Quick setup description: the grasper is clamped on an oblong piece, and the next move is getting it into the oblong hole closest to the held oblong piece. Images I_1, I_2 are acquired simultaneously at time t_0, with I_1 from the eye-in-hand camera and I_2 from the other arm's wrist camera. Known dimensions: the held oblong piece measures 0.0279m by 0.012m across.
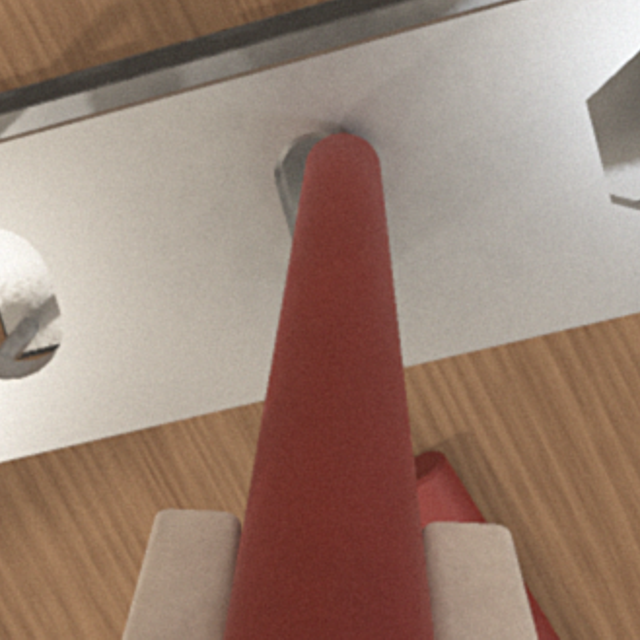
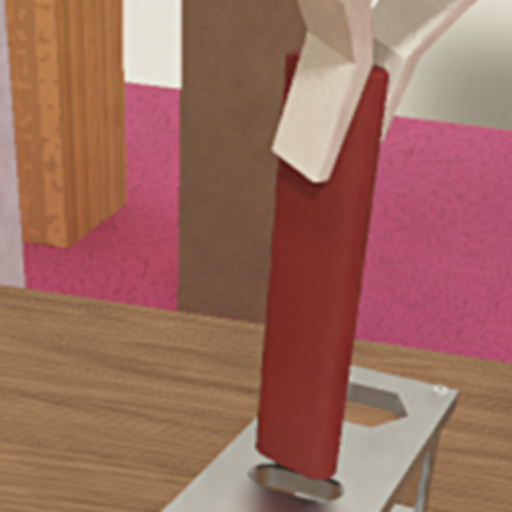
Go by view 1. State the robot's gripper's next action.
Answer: Turn the oblong piece 16 degrees anticlockwise, as seen from its rear end. Shift the oblong piece 1.9 mm to the left and 2.3 mm further from the camera. Then guide it straight in.
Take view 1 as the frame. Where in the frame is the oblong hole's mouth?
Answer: (331, 220)
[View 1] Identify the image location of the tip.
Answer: (342, 216)
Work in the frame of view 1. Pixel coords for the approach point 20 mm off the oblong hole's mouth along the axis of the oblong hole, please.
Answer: (330, 259)
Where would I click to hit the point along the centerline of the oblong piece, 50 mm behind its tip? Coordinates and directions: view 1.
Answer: (338, 360)
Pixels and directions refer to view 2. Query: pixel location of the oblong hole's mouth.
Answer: (296, 481)
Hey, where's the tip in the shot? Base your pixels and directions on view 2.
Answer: (295, 460)
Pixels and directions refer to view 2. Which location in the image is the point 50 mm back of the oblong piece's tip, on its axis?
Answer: (311, 303)
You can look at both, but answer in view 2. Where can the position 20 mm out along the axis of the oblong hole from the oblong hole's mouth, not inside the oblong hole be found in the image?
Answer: (301, 422)
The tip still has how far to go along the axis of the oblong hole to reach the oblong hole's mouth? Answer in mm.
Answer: 5.5 mm
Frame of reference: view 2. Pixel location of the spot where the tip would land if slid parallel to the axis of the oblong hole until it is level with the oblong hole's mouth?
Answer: (293, 476)
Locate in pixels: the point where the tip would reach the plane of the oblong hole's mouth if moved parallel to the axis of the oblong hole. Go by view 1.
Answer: (342, 207)
